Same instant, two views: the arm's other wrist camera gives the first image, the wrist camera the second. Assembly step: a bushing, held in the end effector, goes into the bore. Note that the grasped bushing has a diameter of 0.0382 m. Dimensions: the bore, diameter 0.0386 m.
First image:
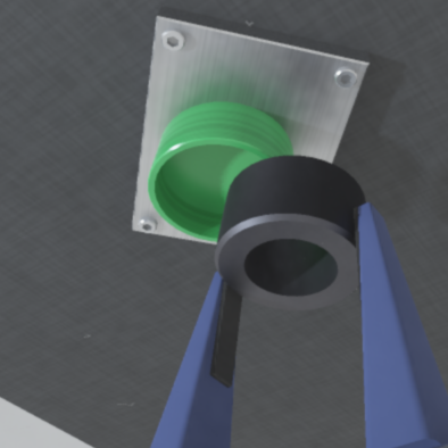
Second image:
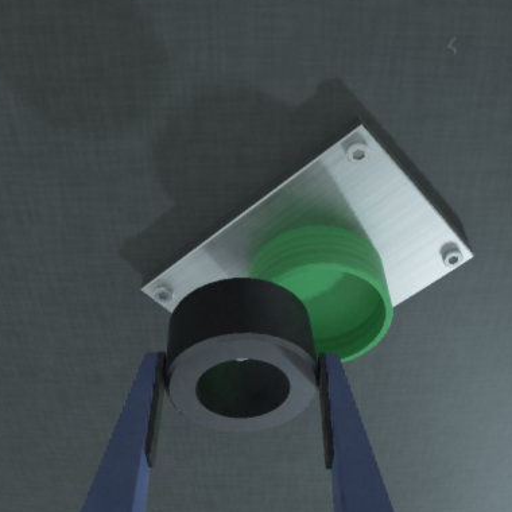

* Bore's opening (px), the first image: (220, 194)
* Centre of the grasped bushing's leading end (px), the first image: (296, 205)
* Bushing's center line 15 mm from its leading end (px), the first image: (292, 250)
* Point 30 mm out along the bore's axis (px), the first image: (204, 278)
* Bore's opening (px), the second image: (320, 320)
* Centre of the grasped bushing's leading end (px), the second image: (239, 331)
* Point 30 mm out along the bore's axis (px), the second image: (328, 402)
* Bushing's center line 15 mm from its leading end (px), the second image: (242, 373)
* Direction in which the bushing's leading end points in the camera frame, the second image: [-0.06, -0.56, 0.83]
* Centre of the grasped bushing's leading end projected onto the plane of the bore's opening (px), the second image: (240, 302)
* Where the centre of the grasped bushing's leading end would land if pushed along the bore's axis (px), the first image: (297, 177)
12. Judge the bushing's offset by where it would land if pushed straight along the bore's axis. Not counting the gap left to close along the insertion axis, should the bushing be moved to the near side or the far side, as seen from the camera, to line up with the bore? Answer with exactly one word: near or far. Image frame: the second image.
far
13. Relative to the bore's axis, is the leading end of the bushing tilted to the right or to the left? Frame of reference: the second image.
Left
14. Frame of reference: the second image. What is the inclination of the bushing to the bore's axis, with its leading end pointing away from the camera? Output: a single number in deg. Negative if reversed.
1
